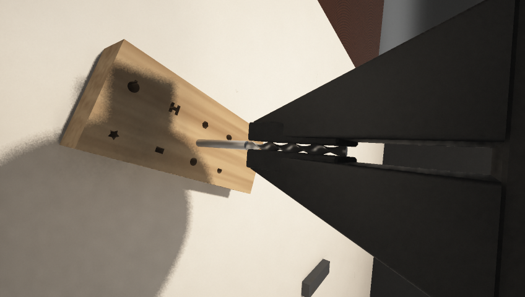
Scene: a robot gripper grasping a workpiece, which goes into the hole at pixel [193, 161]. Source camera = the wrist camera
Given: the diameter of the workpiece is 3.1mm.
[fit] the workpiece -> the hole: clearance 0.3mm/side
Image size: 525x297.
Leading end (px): (198, 142)
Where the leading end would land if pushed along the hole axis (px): (186, 141)

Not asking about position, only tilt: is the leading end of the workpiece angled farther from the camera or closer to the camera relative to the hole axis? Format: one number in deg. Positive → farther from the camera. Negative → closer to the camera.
1.2

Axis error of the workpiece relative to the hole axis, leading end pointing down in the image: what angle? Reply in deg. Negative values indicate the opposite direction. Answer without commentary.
1.1

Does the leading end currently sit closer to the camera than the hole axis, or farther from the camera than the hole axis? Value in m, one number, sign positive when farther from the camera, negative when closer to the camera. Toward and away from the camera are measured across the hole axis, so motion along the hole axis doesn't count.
-0.0051

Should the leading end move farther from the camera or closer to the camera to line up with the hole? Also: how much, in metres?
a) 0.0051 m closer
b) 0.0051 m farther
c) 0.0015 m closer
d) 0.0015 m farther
b
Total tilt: 1.6°
